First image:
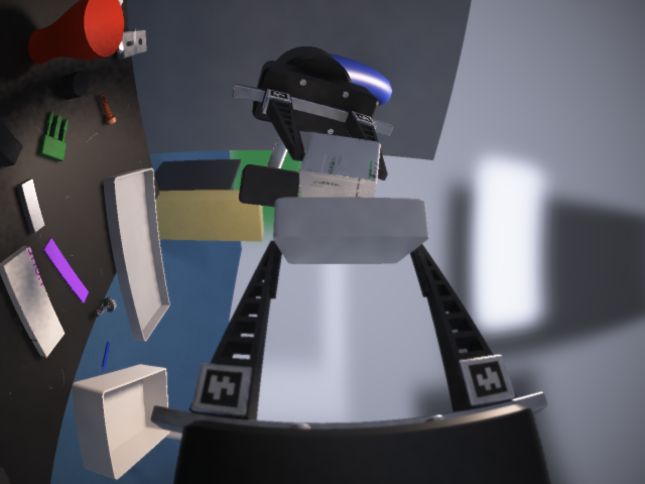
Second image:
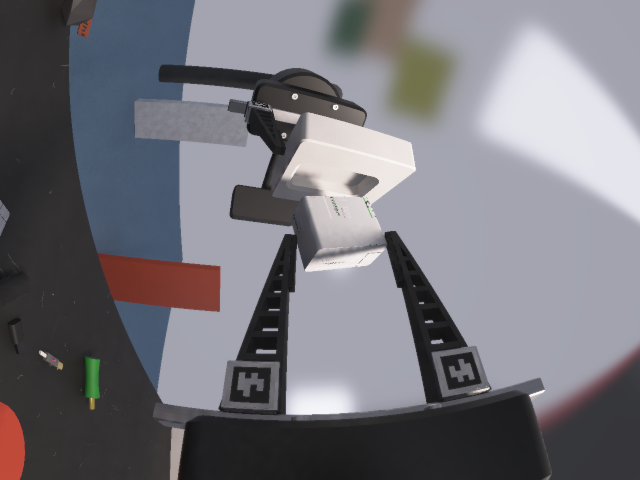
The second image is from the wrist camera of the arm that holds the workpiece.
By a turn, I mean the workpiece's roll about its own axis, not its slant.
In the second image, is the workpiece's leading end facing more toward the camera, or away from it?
away

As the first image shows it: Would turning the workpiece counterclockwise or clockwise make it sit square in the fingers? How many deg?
clockwise, 22°

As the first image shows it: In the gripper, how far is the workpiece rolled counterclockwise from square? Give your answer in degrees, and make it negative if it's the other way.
+22

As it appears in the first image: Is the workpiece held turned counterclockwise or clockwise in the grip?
counterclockwise
